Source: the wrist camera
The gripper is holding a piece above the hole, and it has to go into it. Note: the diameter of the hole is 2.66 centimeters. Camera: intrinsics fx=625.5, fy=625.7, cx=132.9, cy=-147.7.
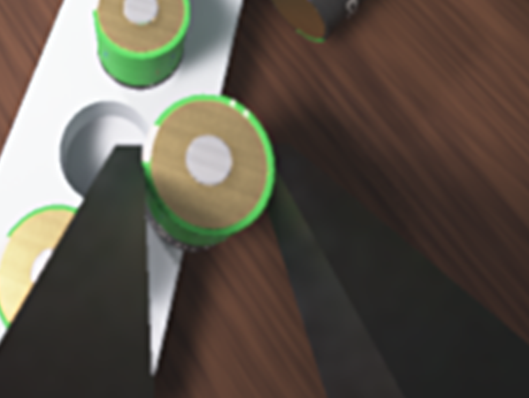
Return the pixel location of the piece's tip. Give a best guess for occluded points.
(190, 193)
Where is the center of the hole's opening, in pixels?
(106, 149)
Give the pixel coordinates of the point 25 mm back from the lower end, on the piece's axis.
(198, 179)
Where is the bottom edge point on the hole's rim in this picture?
(105, 204)
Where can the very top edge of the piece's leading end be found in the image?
(188, 141)
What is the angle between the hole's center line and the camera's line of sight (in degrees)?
10
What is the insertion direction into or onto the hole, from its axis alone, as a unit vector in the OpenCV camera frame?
[0.00, 0.58, 0.82]
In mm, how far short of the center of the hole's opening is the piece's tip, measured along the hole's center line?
Unclear from nearly end-on: about 0 to 6 mm. A look from the side would help.
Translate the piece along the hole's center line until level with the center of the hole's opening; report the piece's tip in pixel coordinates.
(190, 194)
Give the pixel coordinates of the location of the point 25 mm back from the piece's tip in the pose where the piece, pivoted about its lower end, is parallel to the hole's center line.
(198, 179)
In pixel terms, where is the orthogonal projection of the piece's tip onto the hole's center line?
(106, 149)
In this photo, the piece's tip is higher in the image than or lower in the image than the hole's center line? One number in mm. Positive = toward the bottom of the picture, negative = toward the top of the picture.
10.9
